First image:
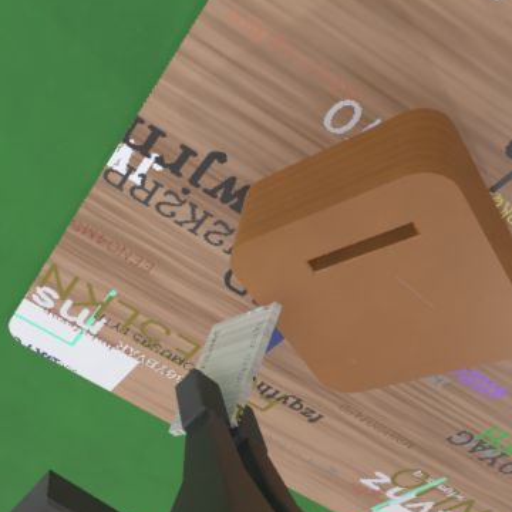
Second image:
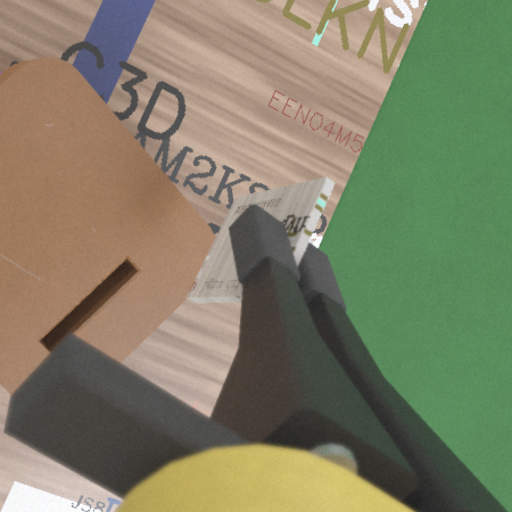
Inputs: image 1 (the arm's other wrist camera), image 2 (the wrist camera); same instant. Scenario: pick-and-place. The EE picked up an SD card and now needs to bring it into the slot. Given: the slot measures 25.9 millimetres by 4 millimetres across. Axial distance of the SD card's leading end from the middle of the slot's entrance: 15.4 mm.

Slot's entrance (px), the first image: (360, 249)
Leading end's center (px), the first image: (245, 315)
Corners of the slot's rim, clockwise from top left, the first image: (306, 262), (411, 223), (419, 236), (314, 273)
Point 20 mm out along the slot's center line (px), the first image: (356, 308)
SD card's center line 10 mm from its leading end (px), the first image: (232, 349)
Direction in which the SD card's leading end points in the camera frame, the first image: [0.41, -0.81, 0.42]
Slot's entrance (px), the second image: (90, 306)
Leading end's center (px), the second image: (214, 249)
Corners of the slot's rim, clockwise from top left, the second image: (39, 342), (127, 258), (139, 271), (51, 355)
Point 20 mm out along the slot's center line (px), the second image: (113, 330)
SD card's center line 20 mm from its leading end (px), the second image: (267, 242)
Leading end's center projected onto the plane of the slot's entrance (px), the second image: (189, 237)
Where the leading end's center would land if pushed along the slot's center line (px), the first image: (254, 273)

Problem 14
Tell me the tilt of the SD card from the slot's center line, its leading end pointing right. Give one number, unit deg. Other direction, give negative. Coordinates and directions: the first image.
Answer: 10

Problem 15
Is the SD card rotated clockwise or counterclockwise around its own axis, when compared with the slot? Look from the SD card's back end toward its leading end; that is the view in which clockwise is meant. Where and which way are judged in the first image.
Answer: Counterclockwise

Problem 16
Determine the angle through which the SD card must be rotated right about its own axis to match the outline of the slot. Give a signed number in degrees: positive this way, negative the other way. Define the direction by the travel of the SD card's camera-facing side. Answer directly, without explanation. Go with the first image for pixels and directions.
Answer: 14

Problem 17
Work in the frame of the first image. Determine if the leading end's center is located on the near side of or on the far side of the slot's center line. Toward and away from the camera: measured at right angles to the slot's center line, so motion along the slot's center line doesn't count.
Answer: Far side

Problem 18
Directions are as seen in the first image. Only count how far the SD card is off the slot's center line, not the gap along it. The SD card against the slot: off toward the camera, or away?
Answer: away

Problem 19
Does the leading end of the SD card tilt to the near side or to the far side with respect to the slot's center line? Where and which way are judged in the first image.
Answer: Near side

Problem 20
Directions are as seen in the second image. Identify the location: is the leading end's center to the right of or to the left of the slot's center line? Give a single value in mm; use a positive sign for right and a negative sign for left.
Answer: 22.8
